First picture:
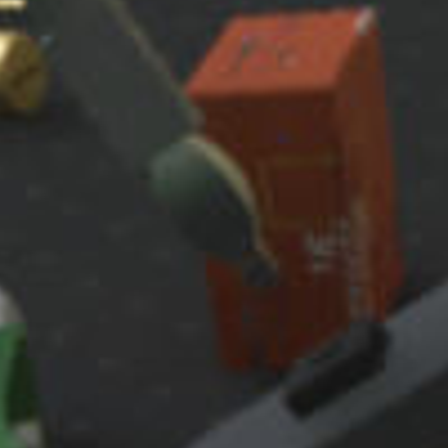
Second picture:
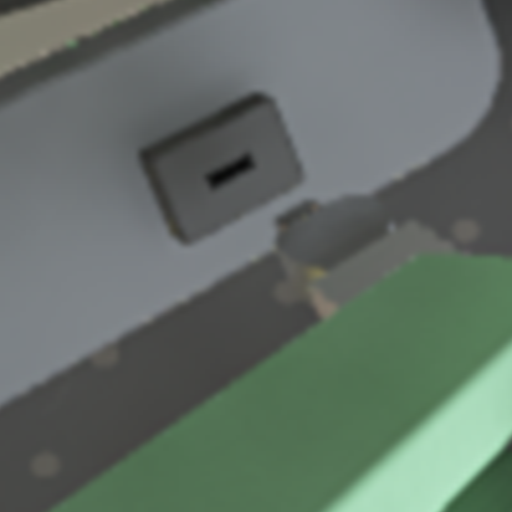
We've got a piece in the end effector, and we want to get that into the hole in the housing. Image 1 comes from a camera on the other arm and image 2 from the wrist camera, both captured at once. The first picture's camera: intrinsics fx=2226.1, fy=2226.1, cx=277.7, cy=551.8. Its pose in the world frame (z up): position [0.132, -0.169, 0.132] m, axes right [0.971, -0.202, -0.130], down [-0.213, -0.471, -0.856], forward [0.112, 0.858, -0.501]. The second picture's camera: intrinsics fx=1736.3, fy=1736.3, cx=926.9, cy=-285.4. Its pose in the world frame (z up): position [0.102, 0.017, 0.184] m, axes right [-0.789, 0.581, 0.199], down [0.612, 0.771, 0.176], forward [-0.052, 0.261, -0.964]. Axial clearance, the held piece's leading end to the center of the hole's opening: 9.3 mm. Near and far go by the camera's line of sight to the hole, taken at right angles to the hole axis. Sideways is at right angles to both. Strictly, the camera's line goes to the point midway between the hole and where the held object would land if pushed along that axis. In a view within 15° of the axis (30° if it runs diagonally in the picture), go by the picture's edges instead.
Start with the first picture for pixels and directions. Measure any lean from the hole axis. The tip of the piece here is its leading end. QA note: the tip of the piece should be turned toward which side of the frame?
Right
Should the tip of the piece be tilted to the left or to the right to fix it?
The tip should be tilted to the right.
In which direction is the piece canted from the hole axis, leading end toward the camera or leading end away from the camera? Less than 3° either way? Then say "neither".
neither
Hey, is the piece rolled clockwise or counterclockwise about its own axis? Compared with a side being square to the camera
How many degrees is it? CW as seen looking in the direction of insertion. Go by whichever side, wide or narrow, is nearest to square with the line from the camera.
Hard to tell from this view: somewhere between 28° clockwise and 33° counterclockwise. A closer look or another angle would help.
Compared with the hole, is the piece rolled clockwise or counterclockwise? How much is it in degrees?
Hard to tell from this view: probably between 23° clockwise and 9° counterclockwise. I'd look again from closer, or from another side.
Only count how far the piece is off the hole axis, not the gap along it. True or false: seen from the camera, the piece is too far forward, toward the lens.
False
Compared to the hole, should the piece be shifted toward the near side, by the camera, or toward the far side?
Toward the near side, 3 mm.
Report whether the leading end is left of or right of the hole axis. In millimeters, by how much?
0 mm
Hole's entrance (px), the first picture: [326, 355]
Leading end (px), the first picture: [270, 286]
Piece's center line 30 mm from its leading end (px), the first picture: [110, 65]
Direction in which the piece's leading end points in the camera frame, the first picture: [0.57, 0.74, 0.36]
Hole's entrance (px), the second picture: [230, 171]
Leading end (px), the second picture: [291, 212]
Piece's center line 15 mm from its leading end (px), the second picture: [350, 256]
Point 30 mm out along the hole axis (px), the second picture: [361, 247]
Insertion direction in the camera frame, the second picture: [-0.65, 0.00, 0.76]
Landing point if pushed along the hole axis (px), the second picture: [254, 190]
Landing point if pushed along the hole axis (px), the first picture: [321, 349]
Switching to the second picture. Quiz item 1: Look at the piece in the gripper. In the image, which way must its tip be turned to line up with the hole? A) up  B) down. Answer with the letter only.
B
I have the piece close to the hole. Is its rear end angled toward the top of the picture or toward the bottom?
Bottom
